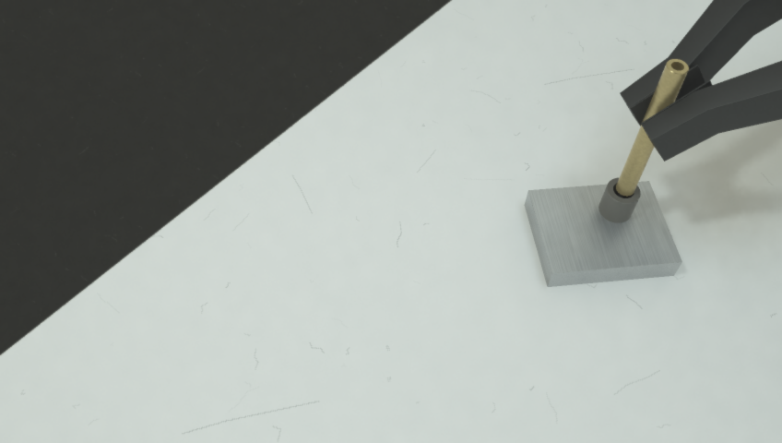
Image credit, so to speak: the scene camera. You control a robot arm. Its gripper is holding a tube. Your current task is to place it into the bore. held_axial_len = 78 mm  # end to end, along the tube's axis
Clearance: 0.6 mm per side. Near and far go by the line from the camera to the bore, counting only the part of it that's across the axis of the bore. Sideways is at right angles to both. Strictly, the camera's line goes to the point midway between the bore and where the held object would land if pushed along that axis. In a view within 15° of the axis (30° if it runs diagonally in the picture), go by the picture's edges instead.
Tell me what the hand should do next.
It's lined up and straight, so push it straight in.
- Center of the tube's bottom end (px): (625, 188)
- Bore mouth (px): (623, 190)
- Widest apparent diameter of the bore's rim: 22 px
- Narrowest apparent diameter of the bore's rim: 16 px
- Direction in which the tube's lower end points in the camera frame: [-0.03, 0.59, 0.81]
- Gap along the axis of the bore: 1 mm
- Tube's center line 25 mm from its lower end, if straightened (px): (640, 154)
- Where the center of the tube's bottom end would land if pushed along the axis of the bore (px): (624, 190)
